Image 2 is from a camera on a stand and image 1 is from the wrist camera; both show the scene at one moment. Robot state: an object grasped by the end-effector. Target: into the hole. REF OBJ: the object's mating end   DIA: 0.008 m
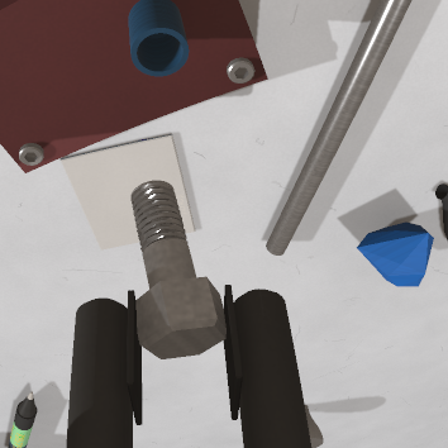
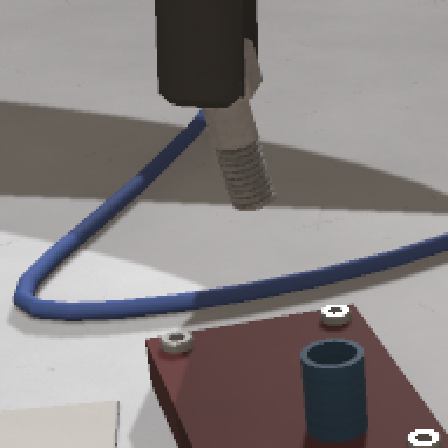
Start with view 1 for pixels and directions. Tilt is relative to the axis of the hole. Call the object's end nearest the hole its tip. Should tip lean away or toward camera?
away

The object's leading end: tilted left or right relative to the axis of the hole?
Left

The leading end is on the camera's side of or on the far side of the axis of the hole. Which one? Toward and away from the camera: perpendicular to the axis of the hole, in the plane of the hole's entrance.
Far side

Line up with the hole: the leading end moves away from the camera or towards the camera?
Towards
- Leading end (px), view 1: (152,193)
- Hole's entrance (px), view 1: (159,52)
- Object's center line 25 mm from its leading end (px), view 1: (181,320)
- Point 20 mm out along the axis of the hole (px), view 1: (168,108)
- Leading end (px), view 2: (254,201)
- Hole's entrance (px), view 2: (332,353)
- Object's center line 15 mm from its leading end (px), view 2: (231,124)
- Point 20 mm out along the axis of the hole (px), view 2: (324,254)
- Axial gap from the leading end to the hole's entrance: 29 mm
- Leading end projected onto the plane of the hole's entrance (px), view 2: (267,344)
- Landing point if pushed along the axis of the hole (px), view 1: (143,102)
